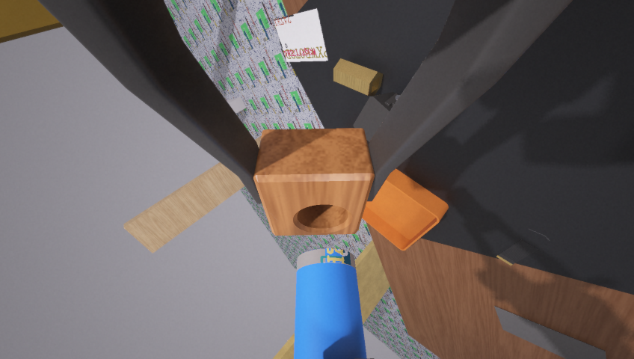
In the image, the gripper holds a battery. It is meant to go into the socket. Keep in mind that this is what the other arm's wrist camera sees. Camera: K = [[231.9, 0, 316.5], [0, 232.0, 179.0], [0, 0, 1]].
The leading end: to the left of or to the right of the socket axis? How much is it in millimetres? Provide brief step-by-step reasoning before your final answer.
Leading end at (325, 258), socket at (322, 220)
Gap along the axis ≈ 20.9 mm
Pushed straight in, it lands at (323, 217)
Its miss has a component of 1.2 px to the right
Scale that way ≈ 1.94 px/mm
Offset = 1.2 / 1.94 = 0.6 mm
Final answer: right, 0.6 mm

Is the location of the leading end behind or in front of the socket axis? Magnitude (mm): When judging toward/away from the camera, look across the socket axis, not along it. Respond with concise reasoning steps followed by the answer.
Leading end at (325, 258), socket at (322, 220)
Gap along the axis ≈ 20.9 mm
Pushed straight in, it lands at (323, 217)
Its miss has a component of 2.5 px toward the viewer
Scale that way ≈ 0.95 px/mm
Offset = 2.5 / 0.95 = 2.6 mm
Final answer: in front, 2.6 mm

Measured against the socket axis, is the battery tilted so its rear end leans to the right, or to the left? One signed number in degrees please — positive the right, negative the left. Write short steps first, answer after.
Leading end at (325, 258)
30 mm back along its center line: (329, 338)
If it were straight, that would be at (329, 338)
The difference has a component of 0.0 px to the right
At about 2.67 px/mm, that's 0.0 / 2.67 = 0.0 mm
Its rear end leans asin(0.0 / 30) = 0° that way
Final answer: 0
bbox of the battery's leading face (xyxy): [297, 247, 354, 267]
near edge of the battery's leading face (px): (325, 247)
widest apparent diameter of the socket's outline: 52 px
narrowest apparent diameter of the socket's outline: 25 px
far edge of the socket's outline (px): (323, 231)
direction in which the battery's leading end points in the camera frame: [-0.02, -0.78, 0.62]
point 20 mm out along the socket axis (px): (324, 258)
